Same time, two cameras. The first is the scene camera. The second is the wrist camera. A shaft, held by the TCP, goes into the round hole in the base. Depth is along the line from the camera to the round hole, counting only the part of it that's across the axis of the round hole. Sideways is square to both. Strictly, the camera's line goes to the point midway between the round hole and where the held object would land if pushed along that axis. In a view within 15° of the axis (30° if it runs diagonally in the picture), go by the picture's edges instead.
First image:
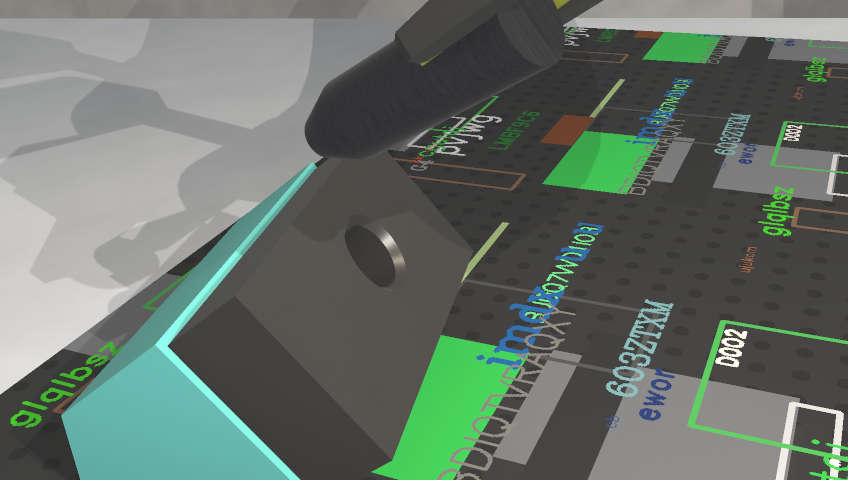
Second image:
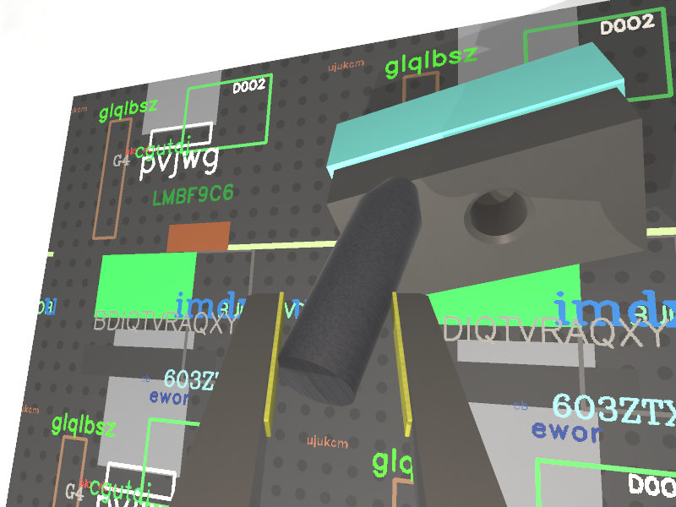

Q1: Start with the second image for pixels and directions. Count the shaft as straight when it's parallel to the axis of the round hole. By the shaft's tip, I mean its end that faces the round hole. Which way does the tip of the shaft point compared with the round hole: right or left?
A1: Right
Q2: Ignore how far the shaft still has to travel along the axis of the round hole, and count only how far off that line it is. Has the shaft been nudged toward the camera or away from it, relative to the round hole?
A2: Toward it
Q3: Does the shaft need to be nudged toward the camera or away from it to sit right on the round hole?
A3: Away from it
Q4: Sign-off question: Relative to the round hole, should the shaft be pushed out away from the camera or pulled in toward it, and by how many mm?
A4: Out away from the camera, 29 mm
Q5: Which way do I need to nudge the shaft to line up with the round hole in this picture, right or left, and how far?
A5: Right, 26 mm
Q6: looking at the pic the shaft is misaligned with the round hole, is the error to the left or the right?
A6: to the left
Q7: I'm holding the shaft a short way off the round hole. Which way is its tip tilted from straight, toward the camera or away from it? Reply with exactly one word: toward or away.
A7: toward
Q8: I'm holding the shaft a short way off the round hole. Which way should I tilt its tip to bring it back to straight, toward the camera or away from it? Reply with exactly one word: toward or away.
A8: away
